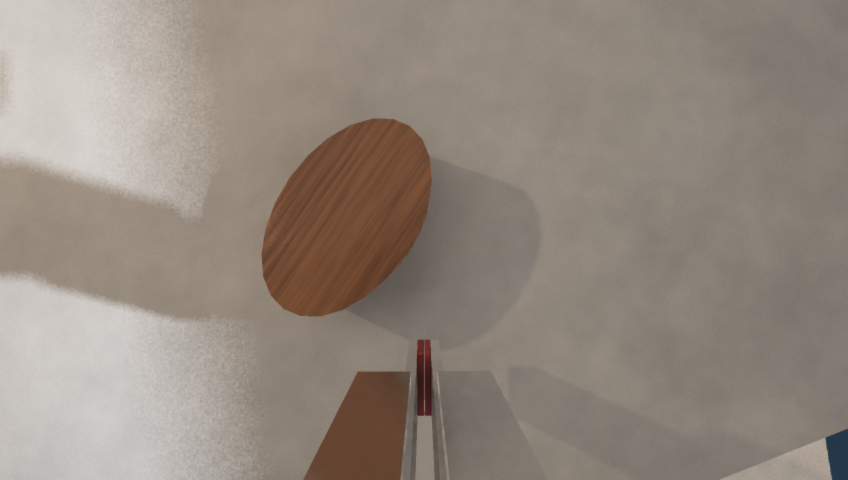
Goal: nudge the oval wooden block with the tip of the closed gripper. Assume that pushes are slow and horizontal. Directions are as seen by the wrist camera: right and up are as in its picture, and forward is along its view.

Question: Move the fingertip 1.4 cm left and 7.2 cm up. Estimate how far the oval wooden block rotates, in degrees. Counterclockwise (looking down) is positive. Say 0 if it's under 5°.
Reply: 37
